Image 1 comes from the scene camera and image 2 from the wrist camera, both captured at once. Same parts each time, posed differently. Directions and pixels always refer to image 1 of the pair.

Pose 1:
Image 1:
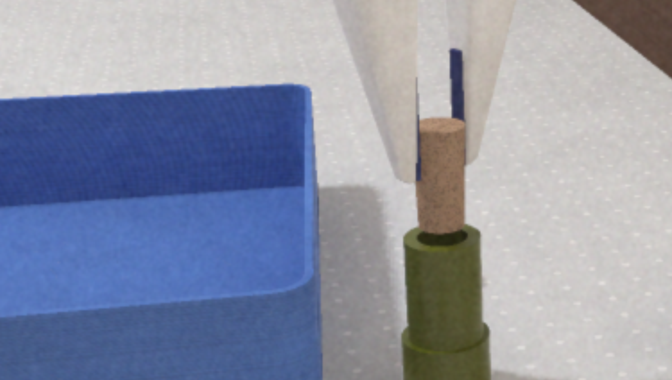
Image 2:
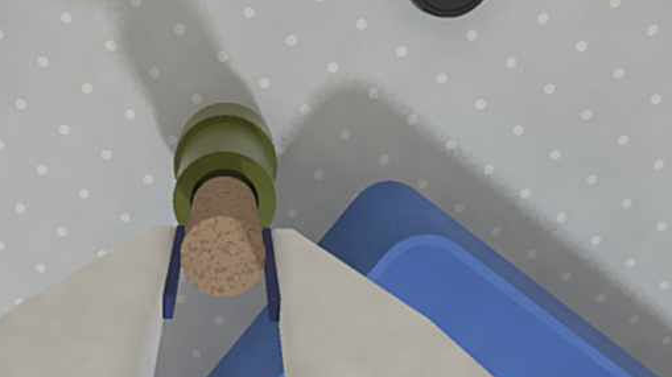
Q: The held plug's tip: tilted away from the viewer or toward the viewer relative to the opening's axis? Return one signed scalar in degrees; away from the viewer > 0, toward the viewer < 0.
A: 0
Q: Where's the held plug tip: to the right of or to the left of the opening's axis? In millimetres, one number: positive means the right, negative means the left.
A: 0.0
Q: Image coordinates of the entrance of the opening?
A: (442, 236)
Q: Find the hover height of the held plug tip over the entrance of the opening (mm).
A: 3.9 mm

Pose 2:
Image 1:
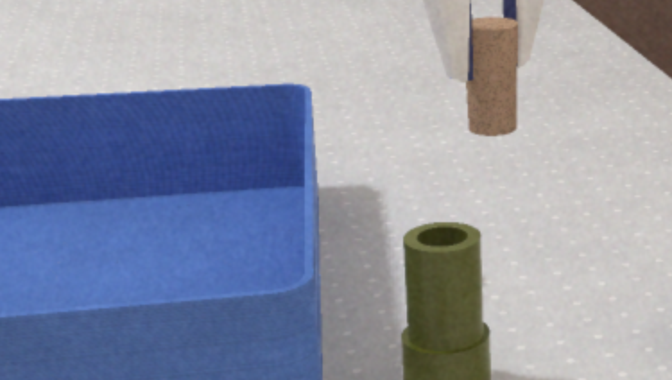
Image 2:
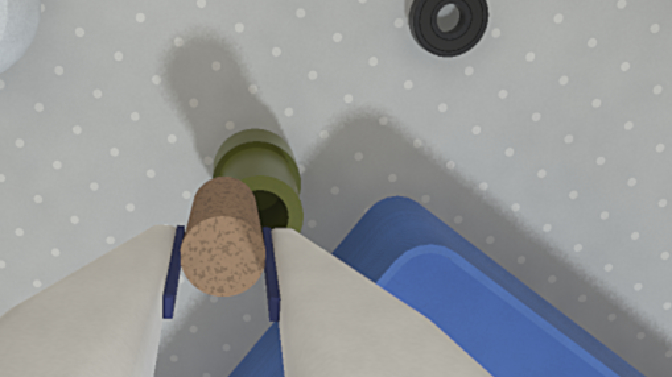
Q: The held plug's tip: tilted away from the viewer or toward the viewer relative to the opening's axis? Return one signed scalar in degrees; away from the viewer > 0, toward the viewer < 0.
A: 0
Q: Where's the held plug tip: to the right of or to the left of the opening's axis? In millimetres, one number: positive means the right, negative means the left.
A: 16.2
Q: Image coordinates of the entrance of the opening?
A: (442, 236)
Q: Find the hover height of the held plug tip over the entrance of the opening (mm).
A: 35.7 mm
